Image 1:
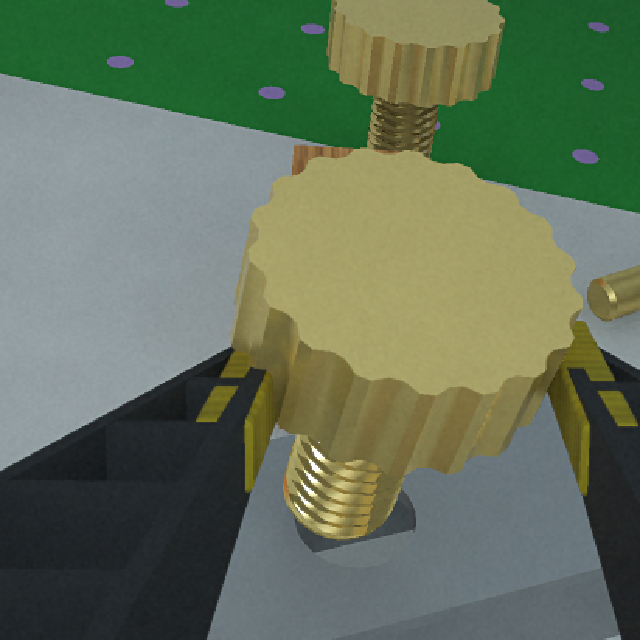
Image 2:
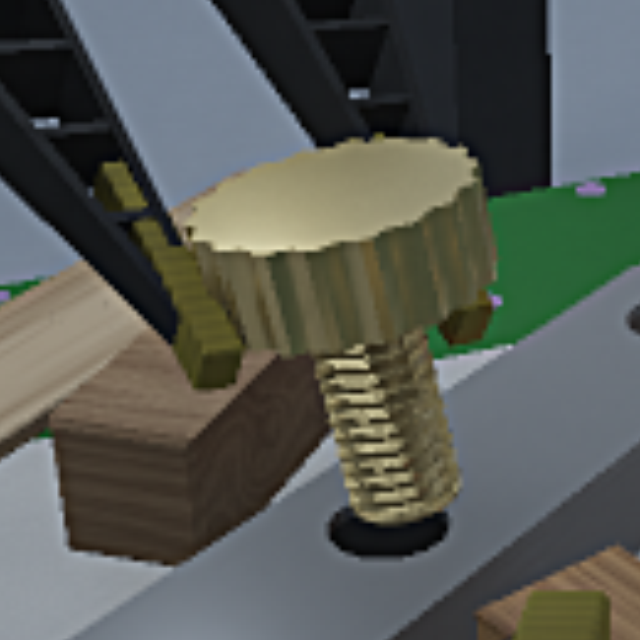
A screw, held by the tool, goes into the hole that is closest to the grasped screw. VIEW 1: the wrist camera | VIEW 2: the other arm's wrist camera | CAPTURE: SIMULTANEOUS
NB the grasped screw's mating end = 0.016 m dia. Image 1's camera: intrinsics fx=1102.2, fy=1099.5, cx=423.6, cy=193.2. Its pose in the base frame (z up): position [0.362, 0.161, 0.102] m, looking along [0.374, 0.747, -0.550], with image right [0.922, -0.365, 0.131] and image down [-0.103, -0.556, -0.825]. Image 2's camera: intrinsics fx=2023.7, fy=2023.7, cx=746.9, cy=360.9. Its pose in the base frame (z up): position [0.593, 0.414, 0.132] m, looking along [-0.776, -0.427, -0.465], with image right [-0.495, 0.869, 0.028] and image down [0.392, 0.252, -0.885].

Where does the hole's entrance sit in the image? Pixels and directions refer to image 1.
(355, 516)

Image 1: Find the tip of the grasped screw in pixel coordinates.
(337, 492)

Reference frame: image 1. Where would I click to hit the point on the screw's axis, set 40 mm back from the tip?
(406, 296)

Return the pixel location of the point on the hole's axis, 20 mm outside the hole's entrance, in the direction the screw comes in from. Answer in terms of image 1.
(370, 414)

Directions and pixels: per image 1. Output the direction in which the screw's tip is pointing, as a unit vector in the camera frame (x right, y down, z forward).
[-0.25, 0.74, 0.63]

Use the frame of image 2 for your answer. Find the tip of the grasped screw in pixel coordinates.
(407, 497)

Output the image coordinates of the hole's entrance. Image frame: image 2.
(388, 526)

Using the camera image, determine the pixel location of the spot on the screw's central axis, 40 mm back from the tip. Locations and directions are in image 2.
(343, 236)

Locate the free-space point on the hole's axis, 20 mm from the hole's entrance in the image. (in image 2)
(380, 401)

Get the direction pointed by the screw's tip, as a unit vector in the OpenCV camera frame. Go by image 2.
[0.14, 0.88, 0.45]

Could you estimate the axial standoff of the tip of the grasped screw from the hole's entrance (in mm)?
4.0 mm

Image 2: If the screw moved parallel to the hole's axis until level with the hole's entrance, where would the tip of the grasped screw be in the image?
(409, 521)

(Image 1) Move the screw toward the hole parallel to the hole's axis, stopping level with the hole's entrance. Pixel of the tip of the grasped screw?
(335, 511)

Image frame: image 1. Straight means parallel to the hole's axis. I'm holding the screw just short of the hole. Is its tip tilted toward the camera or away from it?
Away from the camera.

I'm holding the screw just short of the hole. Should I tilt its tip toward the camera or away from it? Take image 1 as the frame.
Toward the camera.

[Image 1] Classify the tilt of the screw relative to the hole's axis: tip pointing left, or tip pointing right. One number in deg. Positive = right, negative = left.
-7

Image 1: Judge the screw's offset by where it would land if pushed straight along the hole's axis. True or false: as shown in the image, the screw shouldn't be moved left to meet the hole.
True

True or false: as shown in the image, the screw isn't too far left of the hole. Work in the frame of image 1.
False

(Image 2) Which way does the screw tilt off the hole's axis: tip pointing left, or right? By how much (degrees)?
Right, 9°
